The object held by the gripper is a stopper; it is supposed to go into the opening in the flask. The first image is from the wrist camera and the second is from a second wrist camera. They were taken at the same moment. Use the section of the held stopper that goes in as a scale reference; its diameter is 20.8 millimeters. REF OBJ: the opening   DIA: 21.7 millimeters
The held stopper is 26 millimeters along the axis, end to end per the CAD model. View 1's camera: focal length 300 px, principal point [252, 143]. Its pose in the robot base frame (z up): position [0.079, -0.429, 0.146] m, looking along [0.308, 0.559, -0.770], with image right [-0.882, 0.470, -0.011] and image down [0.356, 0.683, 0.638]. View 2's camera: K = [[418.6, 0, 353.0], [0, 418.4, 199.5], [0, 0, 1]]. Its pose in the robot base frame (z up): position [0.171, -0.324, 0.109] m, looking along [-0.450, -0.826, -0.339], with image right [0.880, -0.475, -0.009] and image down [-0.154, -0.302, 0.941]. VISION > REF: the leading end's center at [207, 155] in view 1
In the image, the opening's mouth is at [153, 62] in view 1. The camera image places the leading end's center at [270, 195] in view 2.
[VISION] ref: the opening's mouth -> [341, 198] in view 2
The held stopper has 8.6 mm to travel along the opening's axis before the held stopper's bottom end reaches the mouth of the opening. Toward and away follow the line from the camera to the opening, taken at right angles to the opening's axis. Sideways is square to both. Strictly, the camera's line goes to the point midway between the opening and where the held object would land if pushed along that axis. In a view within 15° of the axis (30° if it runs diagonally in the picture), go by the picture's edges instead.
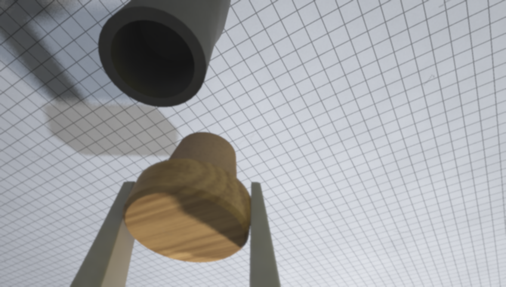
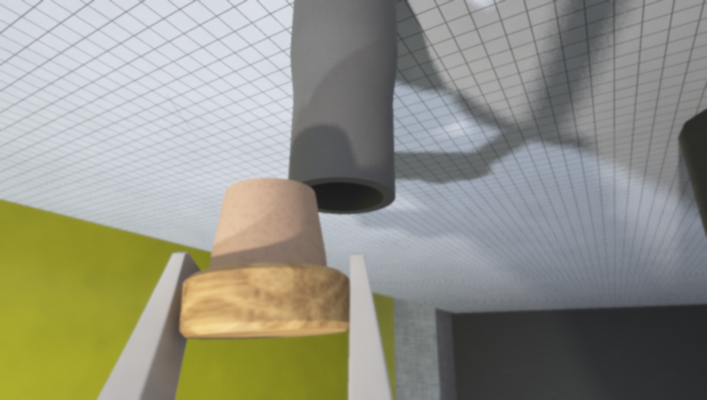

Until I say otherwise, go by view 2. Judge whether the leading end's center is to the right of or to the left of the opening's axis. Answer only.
left

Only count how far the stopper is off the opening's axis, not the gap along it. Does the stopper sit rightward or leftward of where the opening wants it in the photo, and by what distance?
Leftward, 15.7 mm

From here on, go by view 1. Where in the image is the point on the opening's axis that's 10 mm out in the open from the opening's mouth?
[142, 80]

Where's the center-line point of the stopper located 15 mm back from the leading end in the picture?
[195, 194]

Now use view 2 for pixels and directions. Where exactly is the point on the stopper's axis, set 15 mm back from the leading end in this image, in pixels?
[269, 271]

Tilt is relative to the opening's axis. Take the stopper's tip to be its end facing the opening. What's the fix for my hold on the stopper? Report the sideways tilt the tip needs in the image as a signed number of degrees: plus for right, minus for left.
3°

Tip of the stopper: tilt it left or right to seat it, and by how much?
Right by 3°

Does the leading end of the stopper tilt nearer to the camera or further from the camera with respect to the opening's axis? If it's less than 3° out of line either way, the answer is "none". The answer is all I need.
none

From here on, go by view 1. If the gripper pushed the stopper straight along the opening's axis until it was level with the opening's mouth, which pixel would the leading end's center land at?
[210, 136]

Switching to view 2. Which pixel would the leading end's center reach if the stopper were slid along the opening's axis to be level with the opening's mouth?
[274, 155]

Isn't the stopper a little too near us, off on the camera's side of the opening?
Yes
